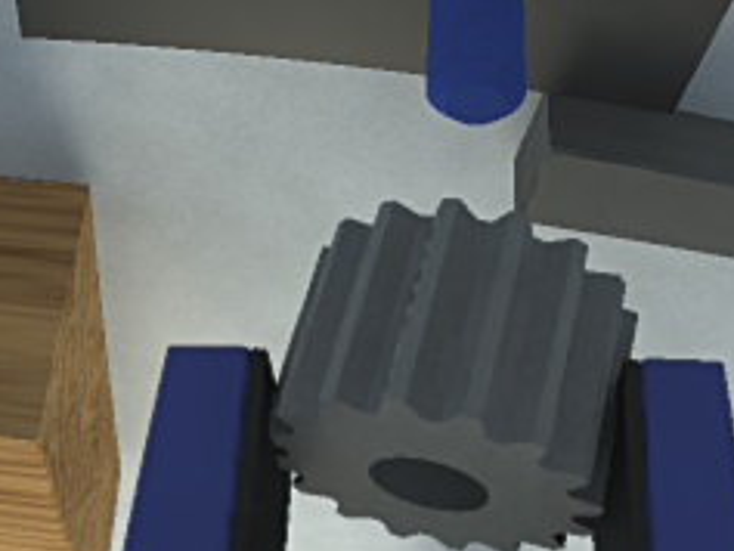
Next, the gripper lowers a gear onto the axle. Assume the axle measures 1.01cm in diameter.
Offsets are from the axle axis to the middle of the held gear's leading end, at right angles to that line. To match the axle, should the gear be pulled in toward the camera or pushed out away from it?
Pulled in

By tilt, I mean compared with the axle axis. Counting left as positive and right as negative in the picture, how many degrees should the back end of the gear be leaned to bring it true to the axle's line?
-11°

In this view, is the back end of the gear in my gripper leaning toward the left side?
Yes

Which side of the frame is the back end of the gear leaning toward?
Left
